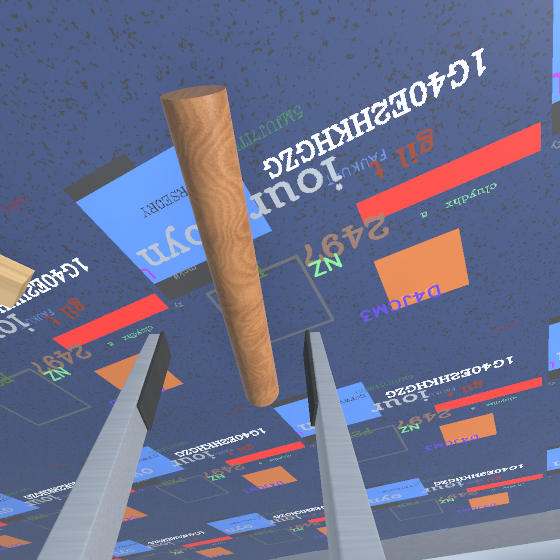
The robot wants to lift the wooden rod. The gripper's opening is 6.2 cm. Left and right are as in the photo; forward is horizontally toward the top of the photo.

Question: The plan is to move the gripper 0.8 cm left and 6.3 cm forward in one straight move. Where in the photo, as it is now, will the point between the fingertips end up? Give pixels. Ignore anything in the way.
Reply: (197, 220)

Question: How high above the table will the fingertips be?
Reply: 5.1 cm

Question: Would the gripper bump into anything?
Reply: No

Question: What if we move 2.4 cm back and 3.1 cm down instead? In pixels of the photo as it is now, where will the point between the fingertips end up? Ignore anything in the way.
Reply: (243, 329)

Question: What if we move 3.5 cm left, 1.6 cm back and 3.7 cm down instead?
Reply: (181, 312)

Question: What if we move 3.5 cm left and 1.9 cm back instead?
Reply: (167, 370)

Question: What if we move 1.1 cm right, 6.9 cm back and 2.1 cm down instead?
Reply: (264, 389)

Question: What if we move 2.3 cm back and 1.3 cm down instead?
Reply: (241, 352)

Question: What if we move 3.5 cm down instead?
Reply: (241, 293)

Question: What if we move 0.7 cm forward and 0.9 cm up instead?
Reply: (233, 348)
